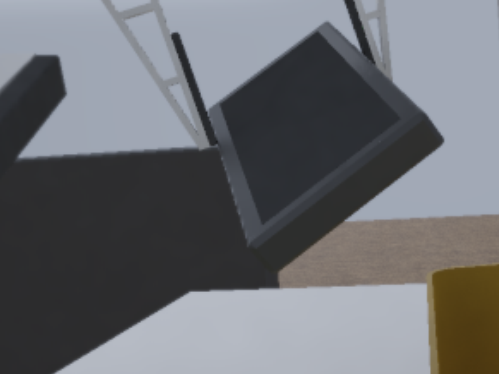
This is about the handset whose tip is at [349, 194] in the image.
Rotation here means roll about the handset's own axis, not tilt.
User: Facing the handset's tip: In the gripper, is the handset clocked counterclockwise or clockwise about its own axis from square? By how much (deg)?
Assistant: Counterclockwise, 19°

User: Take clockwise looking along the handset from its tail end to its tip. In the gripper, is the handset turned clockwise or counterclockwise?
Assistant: Clockwise

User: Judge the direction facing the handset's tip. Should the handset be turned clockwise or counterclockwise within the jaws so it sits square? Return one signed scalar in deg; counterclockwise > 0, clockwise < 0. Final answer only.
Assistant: -19

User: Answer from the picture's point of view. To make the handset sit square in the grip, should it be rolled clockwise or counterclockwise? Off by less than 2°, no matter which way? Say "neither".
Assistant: Clockwise
